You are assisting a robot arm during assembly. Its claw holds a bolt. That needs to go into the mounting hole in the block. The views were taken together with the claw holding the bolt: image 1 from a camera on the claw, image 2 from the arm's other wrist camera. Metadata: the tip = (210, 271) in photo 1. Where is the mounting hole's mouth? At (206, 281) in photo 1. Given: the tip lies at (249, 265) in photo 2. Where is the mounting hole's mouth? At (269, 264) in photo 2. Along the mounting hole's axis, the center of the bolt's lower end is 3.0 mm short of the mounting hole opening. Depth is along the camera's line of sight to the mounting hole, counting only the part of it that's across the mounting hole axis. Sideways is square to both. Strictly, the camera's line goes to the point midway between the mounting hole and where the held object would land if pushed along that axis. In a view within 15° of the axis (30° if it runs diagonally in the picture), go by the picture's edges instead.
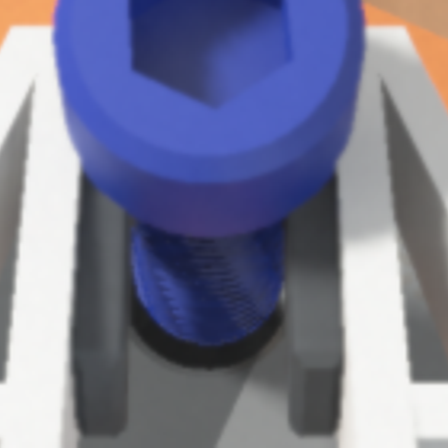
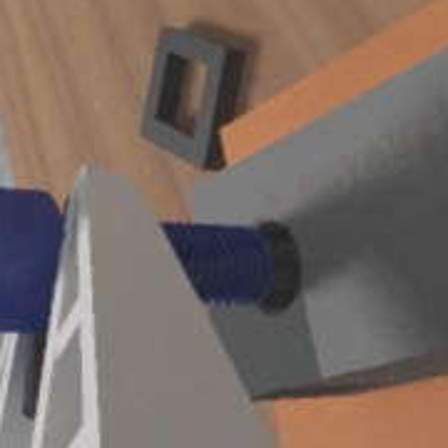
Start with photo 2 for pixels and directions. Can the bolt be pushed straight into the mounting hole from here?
Yes. It's lined up and straight, so push it straight in.
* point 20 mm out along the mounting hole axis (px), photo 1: (206, 155)
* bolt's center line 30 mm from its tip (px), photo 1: (209, 54)
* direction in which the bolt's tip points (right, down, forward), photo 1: [0.00, 0.53, 0.85]
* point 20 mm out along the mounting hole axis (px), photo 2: (114, 259)
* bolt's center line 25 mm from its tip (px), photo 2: (44, 259)
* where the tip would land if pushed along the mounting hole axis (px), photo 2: (271, 265)
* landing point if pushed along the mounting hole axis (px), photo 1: (210, 287)

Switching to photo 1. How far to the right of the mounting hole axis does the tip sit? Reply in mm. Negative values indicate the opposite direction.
0

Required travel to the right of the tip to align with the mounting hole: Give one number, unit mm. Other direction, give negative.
0
